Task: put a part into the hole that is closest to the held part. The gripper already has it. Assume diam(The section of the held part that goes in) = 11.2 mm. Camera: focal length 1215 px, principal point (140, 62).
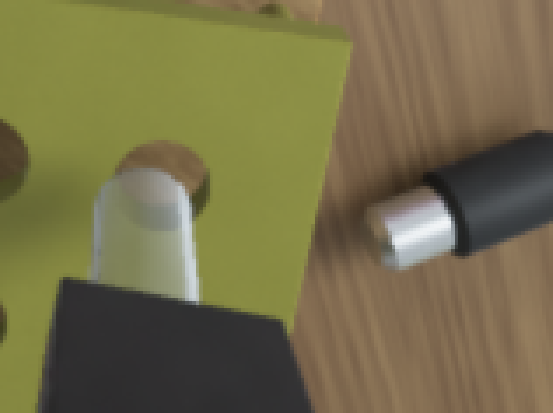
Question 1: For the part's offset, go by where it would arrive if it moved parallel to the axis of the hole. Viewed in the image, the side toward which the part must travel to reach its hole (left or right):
Right

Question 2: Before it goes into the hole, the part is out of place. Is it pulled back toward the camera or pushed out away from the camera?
Pulled back

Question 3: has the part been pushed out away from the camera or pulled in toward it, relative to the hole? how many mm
pulled in toward the camera, 0.7 mm

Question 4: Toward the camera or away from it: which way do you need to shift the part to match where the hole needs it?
Away
